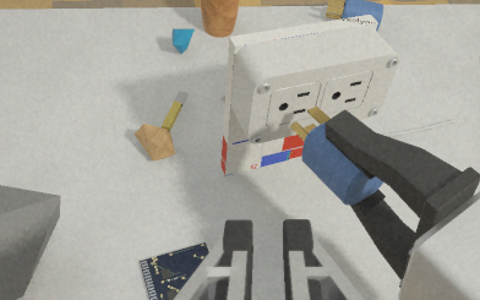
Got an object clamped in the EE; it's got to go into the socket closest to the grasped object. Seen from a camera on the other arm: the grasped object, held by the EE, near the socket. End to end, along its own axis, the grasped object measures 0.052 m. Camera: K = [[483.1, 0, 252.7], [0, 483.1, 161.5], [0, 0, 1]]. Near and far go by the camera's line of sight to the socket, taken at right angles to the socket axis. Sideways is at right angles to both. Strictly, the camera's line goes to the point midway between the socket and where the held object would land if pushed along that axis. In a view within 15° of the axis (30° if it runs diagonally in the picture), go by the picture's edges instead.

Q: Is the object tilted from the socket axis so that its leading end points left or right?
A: left

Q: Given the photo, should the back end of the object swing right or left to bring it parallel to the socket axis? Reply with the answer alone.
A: left

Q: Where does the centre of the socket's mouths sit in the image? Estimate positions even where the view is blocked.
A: [293, 104]

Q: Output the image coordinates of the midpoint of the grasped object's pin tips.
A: [302, 120]

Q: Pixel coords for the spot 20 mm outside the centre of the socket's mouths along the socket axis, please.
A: [309, 130]

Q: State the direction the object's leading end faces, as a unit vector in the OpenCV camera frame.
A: [-0.56, -0.63, 0.53]

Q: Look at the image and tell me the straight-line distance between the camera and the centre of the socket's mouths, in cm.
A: 26.9 cm

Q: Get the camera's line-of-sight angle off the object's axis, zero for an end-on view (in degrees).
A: 58.5°

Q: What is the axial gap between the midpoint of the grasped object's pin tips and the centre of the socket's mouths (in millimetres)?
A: 12.6 mm

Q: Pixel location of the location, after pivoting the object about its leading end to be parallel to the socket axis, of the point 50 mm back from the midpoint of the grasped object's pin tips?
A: [347, 192]

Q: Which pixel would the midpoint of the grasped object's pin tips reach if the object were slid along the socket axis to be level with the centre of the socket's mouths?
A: [292, 105]
